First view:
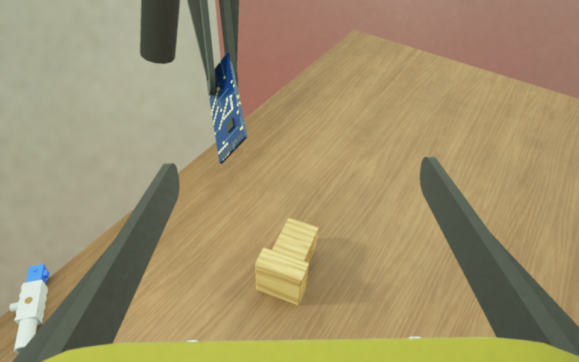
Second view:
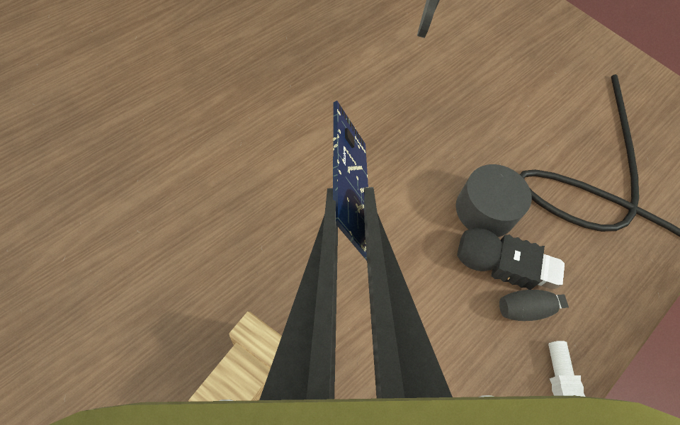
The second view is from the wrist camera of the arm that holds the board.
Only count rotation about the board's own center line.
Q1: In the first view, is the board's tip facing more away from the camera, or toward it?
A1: toward
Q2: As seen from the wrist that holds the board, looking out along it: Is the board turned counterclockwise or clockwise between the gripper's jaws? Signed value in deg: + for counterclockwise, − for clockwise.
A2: 27
